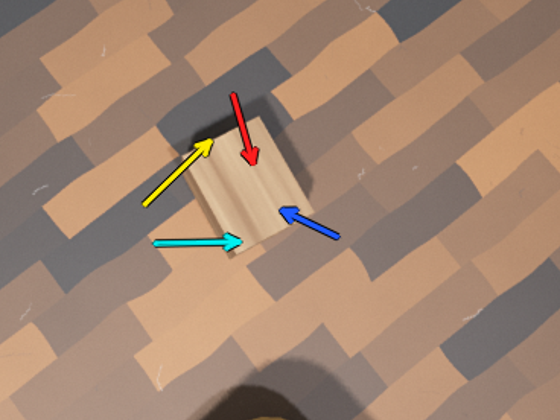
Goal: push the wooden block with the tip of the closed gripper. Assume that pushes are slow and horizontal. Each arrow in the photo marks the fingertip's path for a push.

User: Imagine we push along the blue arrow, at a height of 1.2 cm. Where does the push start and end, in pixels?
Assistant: From [337, 236] to [282, 210]

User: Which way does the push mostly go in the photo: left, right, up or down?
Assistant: left

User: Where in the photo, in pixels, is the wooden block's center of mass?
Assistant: [243, 190]

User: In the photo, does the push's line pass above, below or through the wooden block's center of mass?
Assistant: Through it

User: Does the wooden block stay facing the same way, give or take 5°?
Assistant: Yes.
